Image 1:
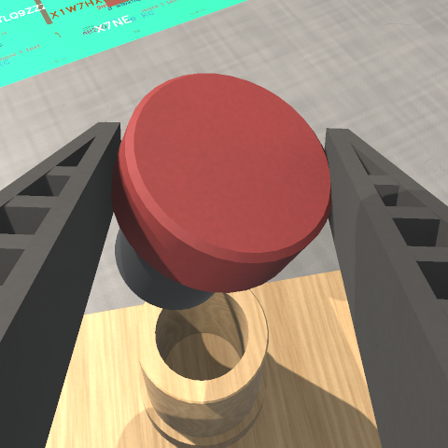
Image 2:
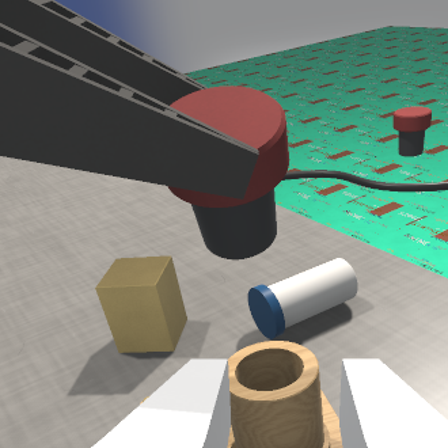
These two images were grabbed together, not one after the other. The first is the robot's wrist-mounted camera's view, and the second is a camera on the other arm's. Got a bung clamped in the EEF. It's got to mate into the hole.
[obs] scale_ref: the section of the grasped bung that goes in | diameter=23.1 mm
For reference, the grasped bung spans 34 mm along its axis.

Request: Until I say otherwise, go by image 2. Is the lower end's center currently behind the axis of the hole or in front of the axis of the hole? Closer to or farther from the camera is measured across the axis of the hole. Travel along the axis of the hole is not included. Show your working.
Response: Image 2: lower end at (240, 232), hole at (269, 368)
Image 1: lower end at (171, 252), hole at (202, 331)
Let g be the gap along the axis, d the offset away from image 2's camera, and s the offset to the right in image 2
s ≈ -2.4 mm
In image 2 it looks 40.4 mm out along the axis: 0.79 g + 0.61 d + 0.01 s = 40.4
In image 1 it looks -5.2 mm across the axis (right is positive): -1.0 d + 0.05 s = -5.2
Solving: g = 47.2 mm, d = 5.1 mm
Final answer: Behind
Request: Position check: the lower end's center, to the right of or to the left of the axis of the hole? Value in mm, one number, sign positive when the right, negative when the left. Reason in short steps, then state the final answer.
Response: Lower end at (240, 232), hole at (269, 368)
Gap along the axis ≈ 47.0 mm
Pushed straight in, it lands at (260, 360)
Its miss has a component of 7.2 px to the left
Scale that way ≈ 2.93 px/mm
Offset = 7.2 / 2.93 = 2.5 mm
Final answer: -2.5
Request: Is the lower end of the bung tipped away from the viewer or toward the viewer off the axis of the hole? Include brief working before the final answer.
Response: If it were straight, the bung would be seen about 67° from end-on
It's seen about 48° from end-on
Its rear end leans 67 - 48 = 19° toward the viewer, so its lower end points away from the viewer
Final answer: Away
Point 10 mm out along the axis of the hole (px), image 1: (201, 316)
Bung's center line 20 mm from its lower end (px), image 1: (205, 202)
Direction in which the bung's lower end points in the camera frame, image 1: [-0.32, 0.59, 0.74]
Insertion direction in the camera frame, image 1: [-0.01, 0.64, 0.76]
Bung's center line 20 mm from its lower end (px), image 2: (228, 173)
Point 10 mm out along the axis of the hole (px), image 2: (265, 344)
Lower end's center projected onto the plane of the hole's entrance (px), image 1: (181, 341)
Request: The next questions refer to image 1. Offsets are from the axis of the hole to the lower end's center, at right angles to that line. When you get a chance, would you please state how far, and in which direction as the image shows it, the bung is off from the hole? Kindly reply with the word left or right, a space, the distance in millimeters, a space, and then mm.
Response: left 5.3 mm
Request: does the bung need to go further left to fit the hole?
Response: no
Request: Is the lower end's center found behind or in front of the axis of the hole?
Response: In front
